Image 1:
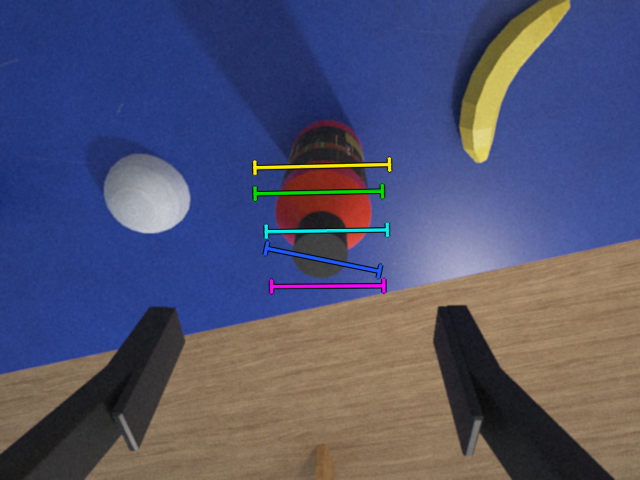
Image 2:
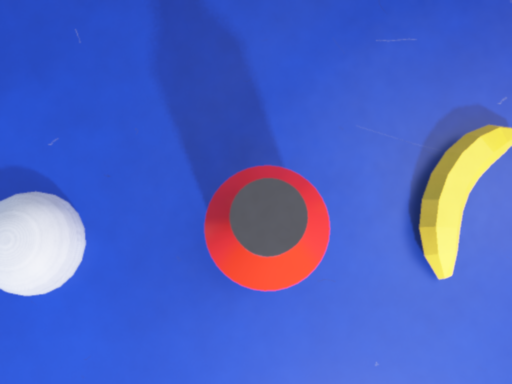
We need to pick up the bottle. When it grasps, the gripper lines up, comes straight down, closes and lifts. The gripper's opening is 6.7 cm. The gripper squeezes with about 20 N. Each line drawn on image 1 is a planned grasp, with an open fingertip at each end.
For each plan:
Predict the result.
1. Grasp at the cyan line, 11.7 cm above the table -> It's held firmly, and lifts cleanly.
